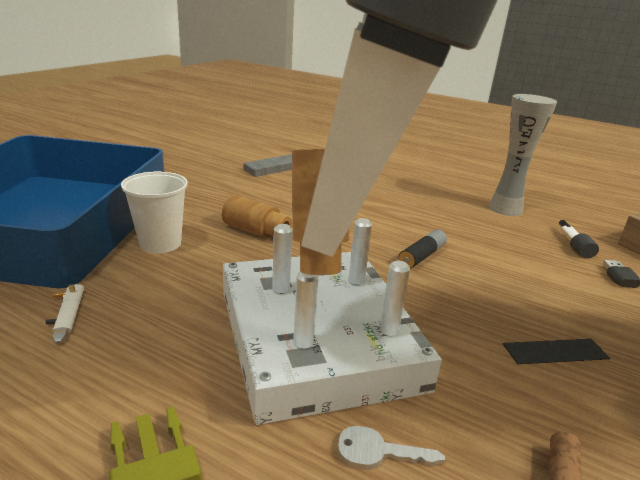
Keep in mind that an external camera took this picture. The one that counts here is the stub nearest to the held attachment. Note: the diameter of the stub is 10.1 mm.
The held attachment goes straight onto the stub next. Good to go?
Not yet. Swing the held attachment's top 4° right and 21° toward the camera, pivoting on its bottom. Move the held attachment 6 mm left and 7 mm away from the camera. Then push it straight on.

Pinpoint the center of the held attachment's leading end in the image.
[320, 271]

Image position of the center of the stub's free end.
[307, 273]

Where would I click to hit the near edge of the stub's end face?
[307, 277]

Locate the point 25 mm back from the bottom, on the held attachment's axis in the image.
[320, 214]

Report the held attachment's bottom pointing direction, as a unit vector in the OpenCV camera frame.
[0.00, 0.99, 0.14]

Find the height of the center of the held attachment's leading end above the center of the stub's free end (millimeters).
6 mm

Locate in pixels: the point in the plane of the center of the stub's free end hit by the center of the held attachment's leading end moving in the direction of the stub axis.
[319, 282]

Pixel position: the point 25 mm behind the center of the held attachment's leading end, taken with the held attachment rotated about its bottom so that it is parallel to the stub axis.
[324, 220]
